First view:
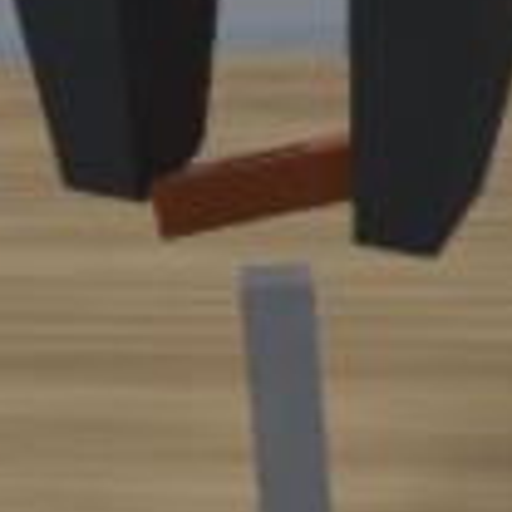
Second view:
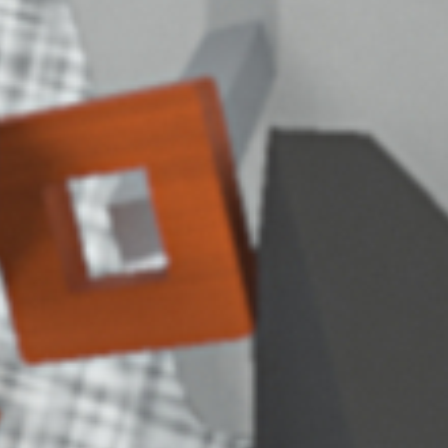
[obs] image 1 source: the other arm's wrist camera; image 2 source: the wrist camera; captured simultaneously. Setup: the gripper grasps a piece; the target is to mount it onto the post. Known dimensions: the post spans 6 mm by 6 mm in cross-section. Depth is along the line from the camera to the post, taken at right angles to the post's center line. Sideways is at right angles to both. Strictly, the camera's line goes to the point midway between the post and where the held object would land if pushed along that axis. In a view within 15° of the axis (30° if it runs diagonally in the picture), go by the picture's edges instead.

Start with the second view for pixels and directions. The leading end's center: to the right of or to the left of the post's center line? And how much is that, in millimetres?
2.2 mm left

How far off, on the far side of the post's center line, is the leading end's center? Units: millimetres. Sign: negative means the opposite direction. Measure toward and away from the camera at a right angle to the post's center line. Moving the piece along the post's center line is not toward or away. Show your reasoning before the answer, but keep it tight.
The second view: leading end at (128, 216), post at (153, 235)
The first view: leading end at (271, 208), post at (275, 274)
Let g be the gap along the axis, d the offset away from the second view's camera, and s the offset to the right in the second view
s ≈ -2.2 mm
In the second view it looks -0.4 mm out along the axis: 0.41 g + 0.91 d + 0.02 s = -0.4
In the first view it looks 5.6 mm out along the axis: 0.96 g - 0.2 d - 0.19 s = 5.6
Solving: g = 4.9 mm, d = -2.6 mm
Final answer: -2.6

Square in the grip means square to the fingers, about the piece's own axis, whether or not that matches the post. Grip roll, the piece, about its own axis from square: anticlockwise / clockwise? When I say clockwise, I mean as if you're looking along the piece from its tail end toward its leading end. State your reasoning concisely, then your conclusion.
Across its leading end, its midline runs from (100, 95) to (156, 334)
Square in the fingers, that would run from (135, 94) to (121, 333)
So it's rolled about 17° anticlockwise
Final answer: Anticlockwise

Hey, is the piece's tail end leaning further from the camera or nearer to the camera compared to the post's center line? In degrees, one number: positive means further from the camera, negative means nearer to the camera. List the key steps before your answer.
Leading end at (128, 216)
10 mm back along its center line: (74, 252)
If it were straight, that would be at (99, 270)
The difference has a component of 3.3 px nearer to the camera
At about 13.64 px/mm, that's 3.3 / 13.64 = 0.2 mm
Its tail end leans asin(0.2 / 10) = 1° that way, so its leading end points further from the camera
Final answer: -1

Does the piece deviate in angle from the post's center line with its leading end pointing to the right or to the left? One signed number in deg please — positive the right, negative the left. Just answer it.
12

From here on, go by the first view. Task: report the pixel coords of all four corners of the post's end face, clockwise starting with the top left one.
(241, 267), (311, 262), (312, 281), (238, 287)

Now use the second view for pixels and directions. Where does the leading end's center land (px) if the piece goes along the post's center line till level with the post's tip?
(141, 193)

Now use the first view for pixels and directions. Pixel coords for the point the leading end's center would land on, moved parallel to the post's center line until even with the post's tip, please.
(276, 263)
